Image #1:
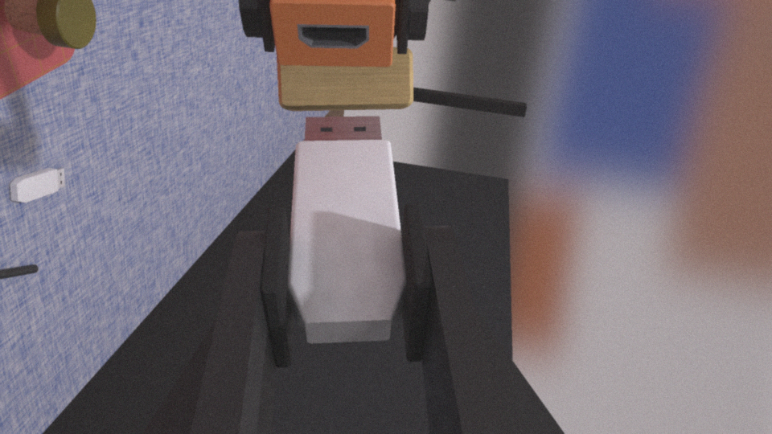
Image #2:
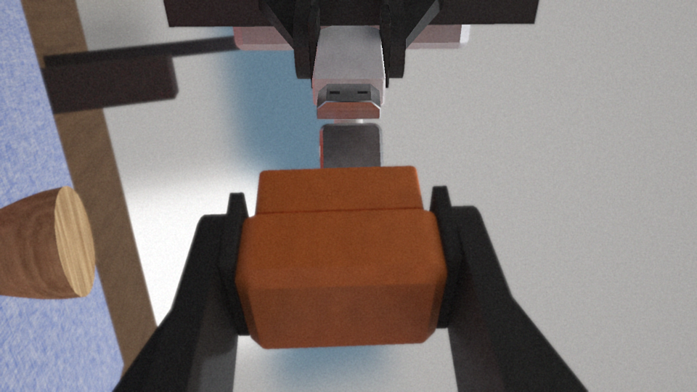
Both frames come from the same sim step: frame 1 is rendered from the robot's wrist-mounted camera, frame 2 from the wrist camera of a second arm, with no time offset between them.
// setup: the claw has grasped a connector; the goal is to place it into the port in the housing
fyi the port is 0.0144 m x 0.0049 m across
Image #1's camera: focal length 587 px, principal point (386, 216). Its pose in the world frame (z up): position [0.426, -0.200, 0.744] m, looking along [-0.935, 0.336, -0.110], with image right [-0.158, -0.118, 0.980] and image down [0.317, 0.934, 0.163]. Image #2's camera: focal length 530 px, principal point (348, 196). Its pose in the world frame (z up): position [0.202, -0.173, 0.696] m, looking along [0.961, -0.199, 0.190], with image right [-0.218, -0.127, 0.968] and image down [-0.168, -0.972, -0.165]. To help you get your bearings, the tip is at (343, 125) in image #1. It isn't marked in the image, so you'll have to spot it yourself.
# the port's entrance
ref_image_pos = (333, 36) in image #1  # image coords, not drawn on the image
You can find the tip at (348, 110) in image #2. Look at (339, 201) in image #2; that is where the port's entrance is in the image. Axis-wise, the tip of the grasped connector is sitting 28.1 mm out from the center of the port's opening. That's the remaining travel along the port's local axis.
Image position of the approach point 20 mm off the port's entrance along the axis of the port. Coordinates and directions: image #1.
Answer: (330, 98)
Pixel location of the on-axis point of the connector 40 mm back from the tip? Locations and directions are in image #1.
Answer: (347, 291)
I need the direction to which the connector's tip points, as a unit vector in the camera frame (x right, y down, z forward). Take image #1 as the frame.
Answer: [-0.07, -0.71, 0.70]
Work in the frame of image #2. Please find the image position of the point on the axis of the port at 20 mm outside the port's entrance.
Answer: (336, 132)
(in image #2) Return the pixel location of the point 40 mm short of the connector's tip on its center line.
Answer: (349, 43)
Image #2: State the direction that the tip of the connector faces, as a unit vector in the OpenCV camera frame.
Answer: [-0.01, 0.60, -0.80]
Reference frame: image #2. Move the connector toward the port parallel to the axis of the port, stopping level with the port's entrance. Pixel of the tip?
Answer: (354, 203)
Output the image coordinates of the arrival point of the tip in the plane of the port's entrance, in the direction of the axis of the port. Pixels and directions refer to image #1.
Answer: (346, 34)
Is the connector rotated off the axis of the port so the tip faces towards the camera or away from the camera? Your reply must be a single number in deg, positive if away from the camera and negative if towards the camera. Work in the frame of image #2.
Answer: -8
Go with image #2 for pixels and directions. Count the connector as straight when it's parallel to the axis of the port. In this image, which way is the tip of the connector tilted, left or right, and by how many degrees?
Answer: Left, 2 degrees
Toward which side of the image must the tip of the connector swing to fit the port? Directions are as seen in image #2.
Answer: Right
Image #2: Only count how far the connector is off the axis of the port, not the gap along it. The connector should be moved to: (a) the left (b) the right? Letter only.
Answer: a
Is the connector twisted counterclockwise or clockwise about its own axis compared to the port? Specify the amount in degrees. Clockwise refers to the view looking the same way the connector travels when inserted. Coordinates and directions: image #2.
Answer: 0 degrees
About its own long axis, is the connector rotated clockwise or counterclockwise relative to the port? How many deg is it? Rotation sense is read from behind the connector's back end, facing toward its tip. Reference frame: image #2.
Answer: 0 degrees
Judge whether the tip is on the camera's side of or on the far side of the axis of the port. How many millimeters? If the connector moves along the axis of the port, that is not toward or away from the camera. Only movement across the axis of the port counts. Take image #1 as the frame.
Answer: Camera's side, 1 mm
